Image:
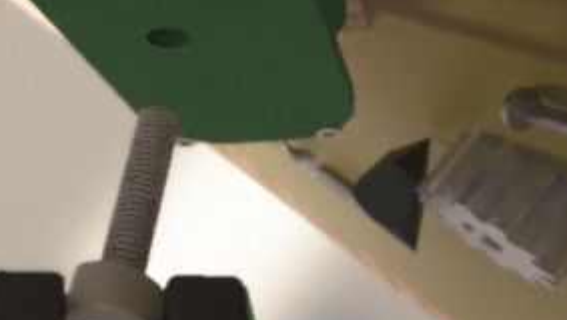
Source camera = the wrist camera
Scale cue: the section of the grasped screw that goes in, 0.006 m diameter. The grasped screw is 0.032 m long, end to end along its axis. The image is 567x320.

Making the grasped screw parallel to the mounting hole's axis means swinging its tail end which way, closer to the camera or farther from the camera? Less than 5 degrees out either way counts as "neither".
farther

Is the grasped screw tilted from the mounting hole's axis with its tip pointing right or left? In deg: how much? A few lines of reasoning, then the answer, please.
Tip at x=159, y=118
20 mm back along its center line: x=129, y=242
If it were straight, that would be at x=154, y=264
The difference has a component of 25.3 px left
At about 8.04 px/mm, that's 25.3 / 8.04 = 3.1 mm
Its tail end leans asin(3.1 / 20) = 9° that way, so its tip points right
So: right, 9 degrees

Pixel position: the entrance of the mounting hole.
x=167, y=38

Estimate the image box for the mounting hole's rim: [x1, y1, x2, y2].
[146, 28, 189, 47]

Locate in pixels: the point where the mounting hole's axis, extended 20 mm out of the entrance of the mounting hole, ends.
x=163, y=169

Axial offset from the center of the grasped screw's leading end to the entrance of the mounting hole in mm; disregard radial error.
12.5 mm

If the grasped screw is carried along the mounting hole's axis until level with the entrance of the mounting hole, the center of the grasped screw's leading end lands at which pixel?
x=162, y=39

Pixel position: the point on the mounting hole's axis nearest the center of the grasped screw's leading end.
x=165, y=118
